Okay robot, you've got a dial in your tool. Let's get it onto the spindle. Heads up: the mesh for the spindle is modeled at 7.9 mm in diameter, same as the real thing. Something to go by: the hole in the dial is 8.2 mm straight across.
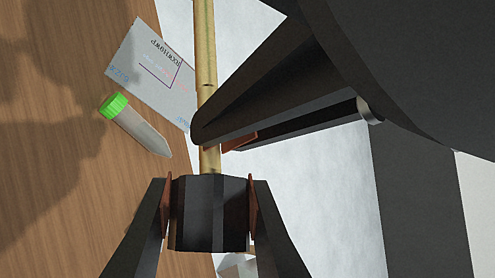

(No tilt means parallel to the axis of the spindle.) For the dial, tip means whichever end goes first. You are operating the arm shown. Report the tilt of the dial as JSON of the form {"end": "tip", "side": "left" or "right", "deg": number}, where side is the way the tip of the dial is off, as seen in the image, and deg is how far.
{"end": "tip", "side": "right", "deg": 4}
